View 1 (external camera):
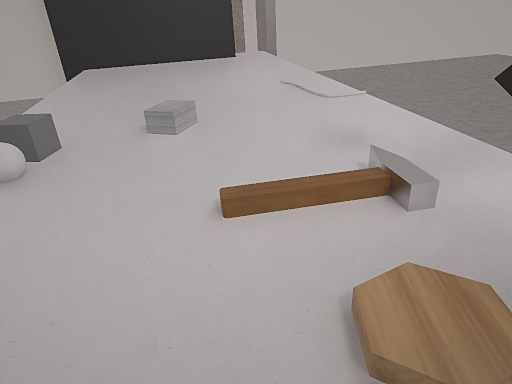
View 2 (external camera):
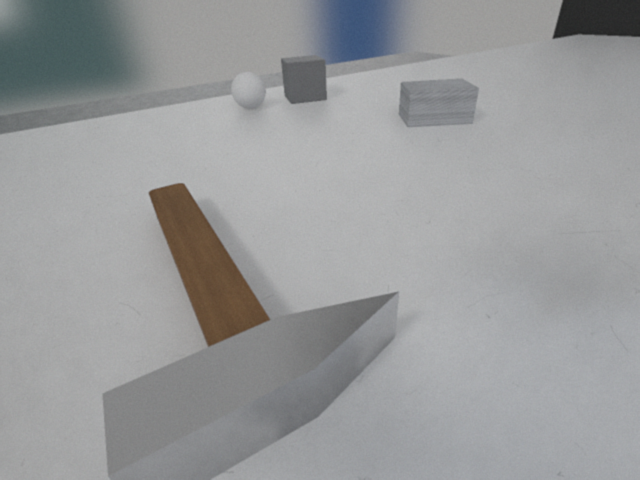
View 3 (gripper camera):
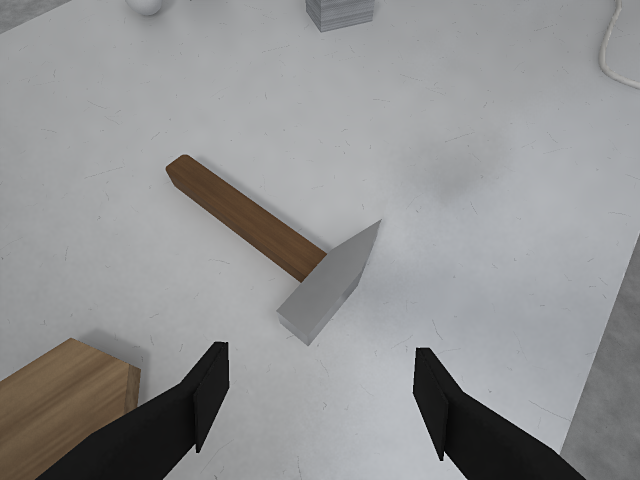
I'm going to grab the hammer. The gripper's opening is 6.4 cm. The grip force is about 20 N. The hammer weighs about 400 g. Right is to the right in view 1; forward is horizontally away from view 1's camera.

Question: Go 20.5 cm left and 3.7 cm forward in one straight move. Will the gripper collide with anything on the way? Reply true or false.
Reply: false
